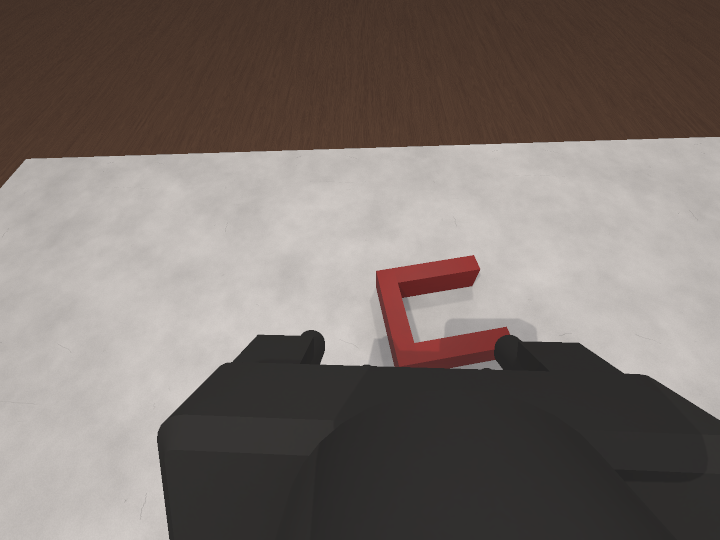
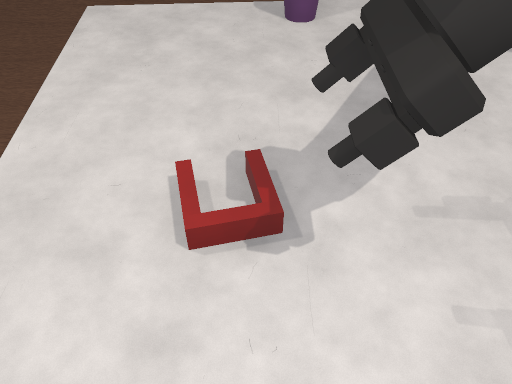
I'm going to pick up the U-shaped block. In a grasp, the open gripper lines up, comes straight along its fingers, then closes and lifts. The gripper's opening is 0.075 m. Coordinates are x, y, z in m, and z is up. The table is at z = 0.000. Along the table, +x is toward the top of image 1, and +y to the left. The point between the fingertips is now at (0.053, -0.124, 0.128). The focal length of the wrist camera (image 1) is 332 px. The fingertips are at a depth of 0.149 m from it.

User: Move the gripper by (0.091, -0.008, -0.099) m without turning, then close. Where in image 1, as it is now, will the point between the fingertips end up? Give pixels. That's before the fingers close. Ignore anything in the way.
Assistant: (399, 287)

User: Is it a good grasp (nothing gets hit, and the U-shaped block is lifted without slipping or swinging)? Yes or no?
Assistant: Yes
